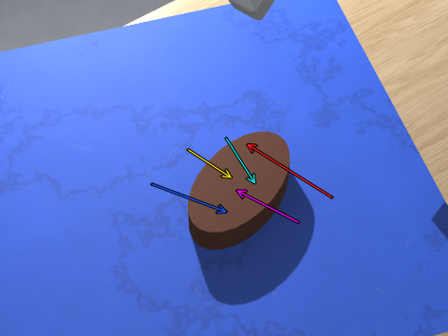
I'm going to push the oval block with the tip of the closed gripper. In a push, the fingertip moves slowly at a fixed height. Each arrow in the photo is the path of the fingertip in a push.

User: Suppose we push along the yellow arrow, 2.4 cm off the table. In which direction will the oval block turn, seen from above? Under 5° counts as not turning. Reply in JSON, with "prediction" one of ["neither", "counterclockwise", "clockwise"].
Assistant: {"prediction": "neither"}
